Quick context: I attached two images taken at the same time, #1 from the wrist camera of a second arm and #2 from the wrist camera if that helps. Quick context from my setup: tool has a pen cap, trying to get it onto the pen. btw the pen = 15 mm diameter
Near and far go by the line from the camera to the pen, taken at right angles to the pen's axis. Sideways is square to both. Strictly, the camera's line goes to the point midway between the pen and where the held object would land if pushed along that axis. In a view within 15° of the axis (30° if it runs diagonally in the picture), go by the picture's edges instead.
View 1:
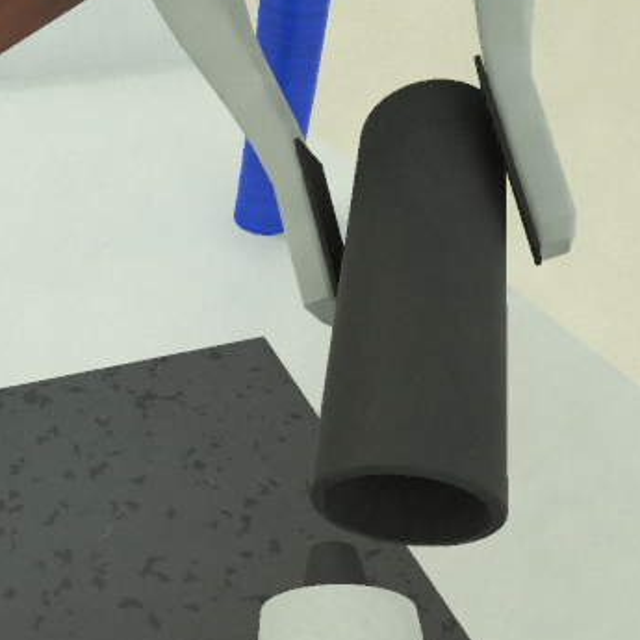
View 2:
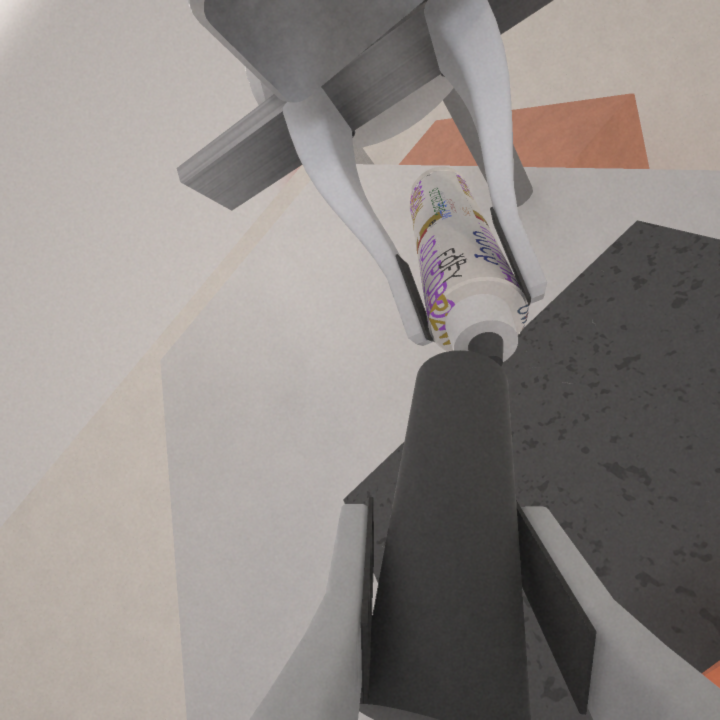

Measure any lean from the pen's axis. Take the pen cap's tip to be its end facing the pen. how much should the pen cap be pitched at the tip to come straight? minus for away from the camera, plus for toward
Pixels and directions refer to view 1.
+3°

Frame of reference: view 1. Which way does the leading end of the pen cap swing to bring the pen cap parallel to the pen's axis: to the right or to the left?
Right

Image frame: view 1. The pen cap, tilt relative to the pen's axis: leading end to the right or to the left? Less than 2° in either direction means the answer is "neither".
Left

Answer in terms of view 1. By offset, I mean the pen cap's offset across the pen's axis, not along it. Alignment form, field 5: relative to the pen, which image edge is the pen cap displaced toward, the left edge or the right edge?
Right edge
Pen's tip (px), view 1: (332, 551)
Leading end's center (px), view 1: (403, 511)
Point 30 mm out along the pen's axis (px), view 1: (315, 315)
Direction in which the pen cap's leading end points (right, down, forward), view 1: [-0.21, 0.85, -0.49]
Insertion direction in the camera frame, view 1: [-0.05, 0.81, -0.59]
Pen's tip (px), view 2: (491, 364)
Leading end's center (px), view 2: (460, 383)
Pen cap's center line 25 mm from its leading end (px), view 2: (453, 495)
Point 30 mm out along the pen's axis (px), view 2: (535, 500)
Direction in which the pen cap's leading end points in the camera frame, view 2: [0.23, -0.65, 0.72]
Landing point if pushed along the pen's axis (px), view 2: (457, 371)
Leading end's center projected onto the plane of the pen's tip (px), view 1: (408, 547)
